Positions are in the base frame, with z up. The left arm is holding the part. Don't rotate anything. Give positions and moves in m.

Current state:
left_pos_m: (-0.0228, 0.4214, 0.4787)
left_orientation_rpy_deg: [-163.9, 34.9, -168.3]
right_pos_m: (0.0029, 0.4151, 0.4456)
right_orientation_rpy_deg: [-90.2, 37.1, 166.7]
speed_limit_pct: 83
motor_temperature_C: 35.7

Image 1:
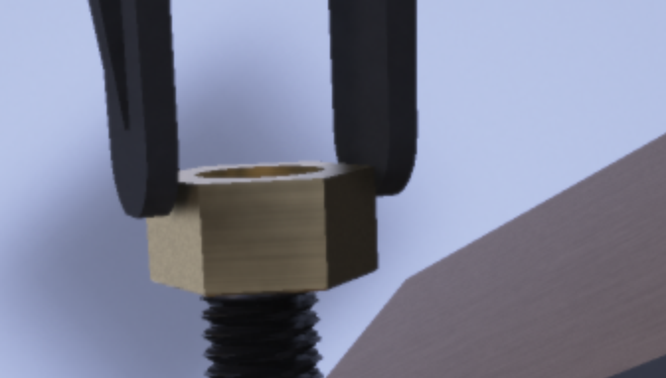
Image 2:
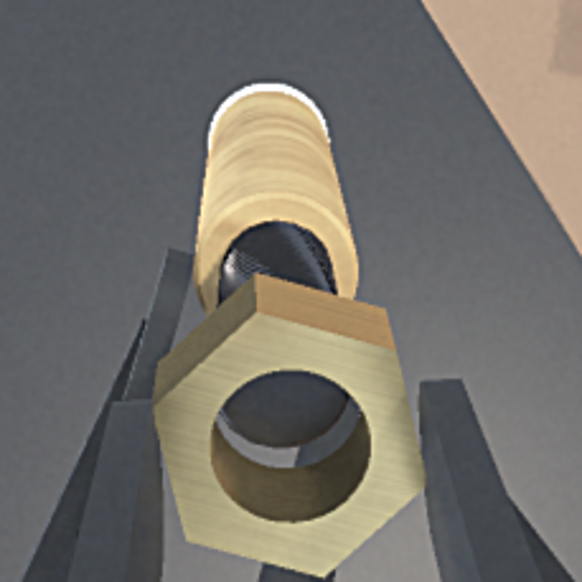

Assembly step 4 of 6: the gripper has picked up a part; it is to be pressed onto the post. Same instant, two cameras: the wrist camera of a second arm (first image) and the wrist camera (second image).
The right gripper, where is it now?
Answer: (0.0029, 0.4151, 0.4456)

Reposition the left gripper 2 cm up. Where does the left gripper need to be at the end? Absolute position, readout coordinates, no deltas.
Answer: (-0.0228, 0.4214, 0.4987)
